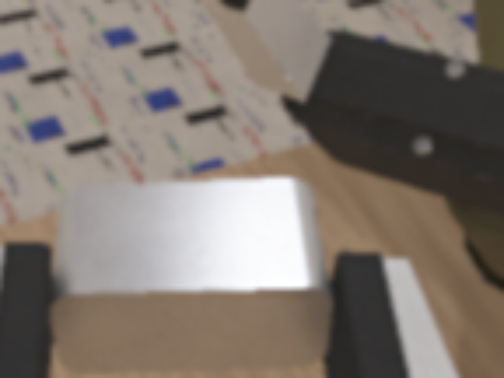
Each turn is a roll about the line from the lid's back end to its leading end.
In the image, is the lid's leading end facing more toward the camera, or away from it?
Away

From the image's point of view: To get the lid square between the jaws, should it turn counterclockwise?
No
